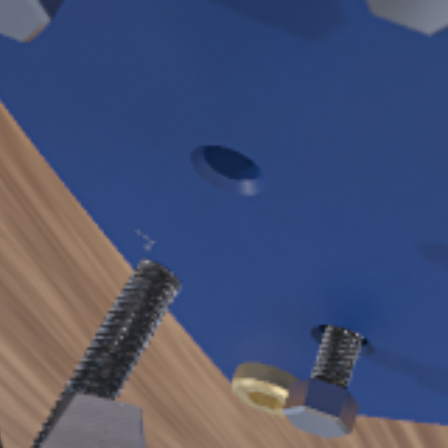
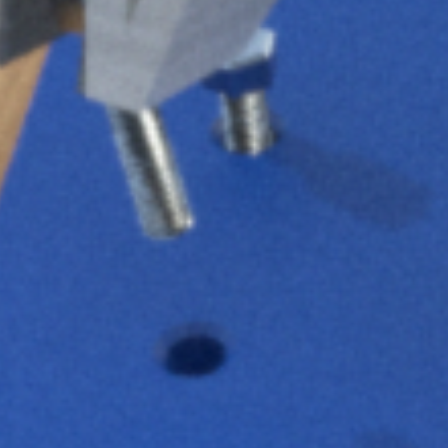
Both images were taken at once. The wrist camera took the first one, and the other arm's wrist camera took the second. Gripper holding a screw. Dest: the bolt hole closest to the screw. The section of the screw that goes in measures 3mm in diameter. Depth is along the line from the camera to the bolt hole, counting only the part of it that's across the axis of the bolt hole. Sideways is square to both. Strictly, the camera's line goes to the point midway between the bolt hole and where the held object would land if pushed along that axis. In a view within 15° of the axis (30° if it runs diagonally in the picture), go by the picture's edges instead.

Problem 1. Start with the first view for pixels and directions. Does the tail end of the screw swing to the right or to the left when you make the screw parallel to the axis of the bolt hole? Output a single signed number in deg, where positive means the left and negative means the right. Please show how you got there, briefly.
Tip at [160, 273]
10 mm back along its center line: [76, 417]
If it were straight, that would be at [97, 426]
The difference has a component of 23.0 px to the left
At about 18.4 px/mm, that's 23.0 / 18.4 = 1.2 mm
Its tail end leans asin(1.2 / 10) = 7° that way, so its tip points to the right
Final answer: -7
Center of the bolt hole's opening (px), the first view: [227, 170]
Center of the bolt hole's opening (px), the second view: [194, 348]
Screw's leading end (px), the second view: [168, 226]
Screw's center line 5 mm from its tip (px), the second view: [147, 157]
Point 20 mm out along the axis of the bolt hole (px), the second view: [150, 81]
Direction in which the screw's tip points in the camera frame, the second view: [0.24, 0.82, 0.52]
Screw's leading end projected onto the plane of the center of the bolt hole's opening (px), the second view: [186, 335]
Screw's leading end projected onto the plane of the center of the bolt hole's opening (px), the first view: [211, 158]
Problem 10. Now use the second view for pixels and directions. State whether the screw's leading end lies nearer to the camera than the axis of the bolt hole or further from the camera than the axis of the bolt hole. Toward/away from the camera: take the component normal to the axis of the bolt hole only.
Further
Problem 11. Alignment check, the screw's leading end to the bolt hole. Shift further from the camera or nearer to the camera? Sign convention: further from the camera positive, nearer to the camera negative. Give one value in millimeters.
-1.3
